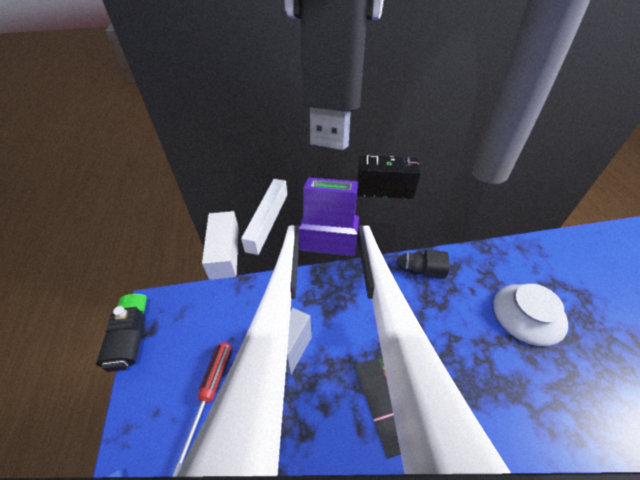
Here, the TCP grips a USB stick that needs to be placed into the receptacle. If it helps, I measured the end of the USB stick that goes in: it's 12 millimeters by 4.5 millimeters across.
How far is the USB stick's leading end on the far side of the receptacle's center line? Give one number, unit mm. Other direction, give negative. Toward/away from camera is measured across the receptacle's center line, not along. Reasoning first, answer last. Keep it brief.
Tip at [329, 145], receptacle at [331, 184]
Gap along the axis ≈ 11.2 mm
Pushed straight in, it lands at [327, 177]
Its miss has a component of 6.8 px further from the camera
Scale that way ≈ 1.15 px/mm
Offset = 6.8 / 1.15 = 5.9 mm
=> 5.9

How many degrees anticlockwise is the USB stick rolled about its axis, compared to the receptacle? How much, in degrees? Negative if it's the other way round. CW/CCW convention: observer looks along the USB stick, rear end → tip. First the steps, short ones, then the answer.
Across its tip, its midline runs from [313, 142] to [345, 148]
Matched to the receptacle, that would run from [311, 144] to [347, 146]
So it's rolled about 19° clockwise
=> -19

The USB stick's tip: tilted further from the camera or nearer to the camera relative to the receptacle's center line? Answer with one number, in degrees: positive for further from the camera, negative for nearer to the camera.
0
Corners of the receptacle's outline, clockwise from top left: [313, 180], [350, 183], [349, 189], [311, 186]
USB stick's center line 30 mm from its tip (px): [332, 39]
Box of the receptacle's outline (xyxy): [311, 180, 350, 189]
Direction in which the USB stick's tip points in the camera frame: [-0.02, 0.85, 0.53]
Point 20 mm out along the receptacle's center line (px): [334, 122]
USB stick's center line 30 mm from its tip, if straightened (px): [333, 39]
